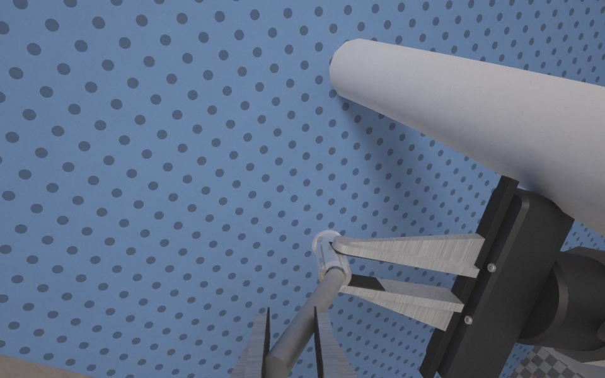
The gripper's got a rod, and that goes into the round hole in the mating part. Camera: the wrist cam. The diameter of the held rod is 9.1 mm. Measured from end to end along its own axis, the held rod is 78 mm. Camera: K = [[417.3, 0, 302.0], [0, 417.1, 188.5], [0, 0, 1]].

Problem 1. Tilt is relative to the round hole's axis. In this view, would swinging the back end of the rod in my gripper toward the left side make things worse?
Yes

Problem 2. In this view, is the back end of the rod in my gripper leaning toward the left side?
Yes

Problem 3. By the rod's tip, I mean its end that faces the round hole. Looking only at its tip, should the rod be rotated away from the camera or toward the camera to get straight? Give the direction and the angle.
Toward the camera, 10°
